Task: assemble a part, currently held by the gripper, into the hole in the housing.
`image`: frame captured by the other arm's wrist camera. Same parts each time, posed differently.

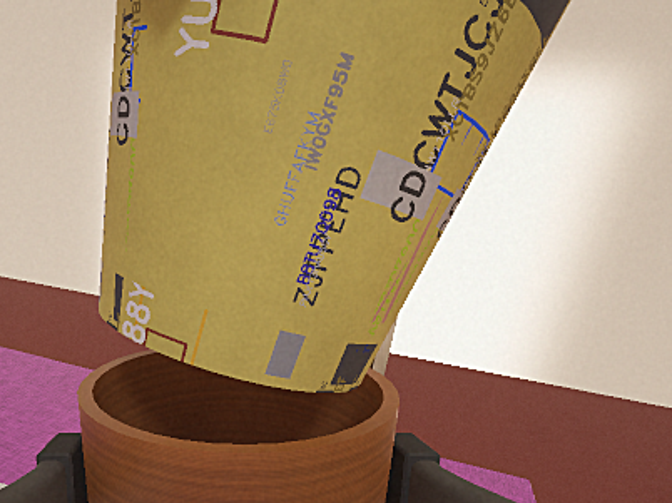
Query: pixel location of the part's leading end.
[231, 338]
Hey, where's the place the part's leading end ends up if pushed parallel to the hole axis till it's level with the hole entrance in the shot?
[230, 386]

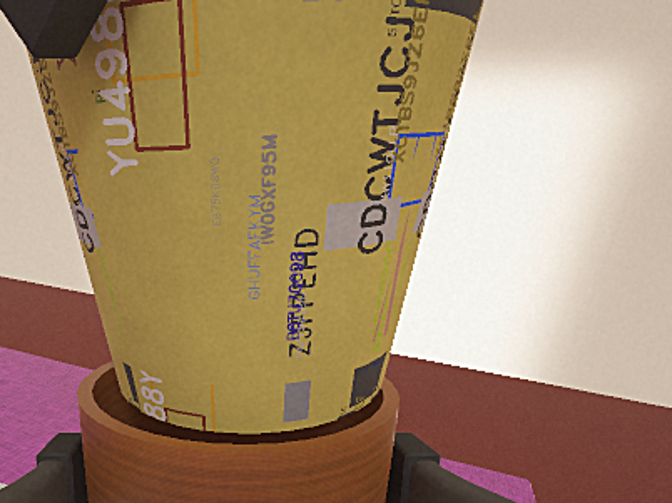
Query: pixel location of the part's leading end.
[248, 370]
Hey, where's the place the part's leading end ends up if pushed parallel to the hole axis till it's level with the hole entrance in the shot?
[247, 384]

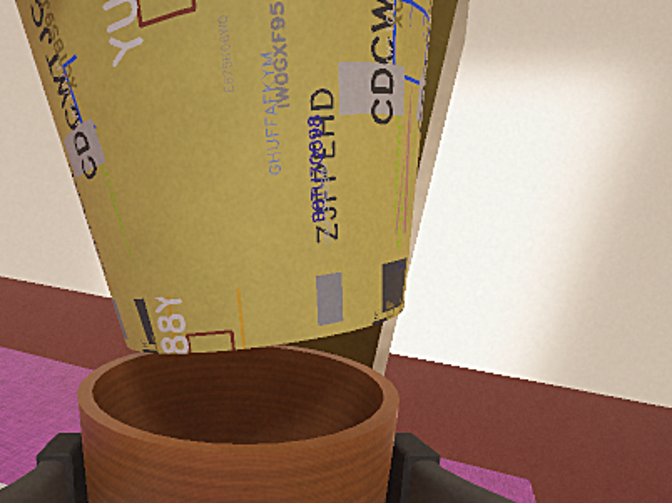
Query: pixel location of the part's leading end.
[260, 322]
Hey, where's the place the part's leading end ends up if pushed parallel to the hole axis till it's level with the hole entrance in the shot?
[258, 387]
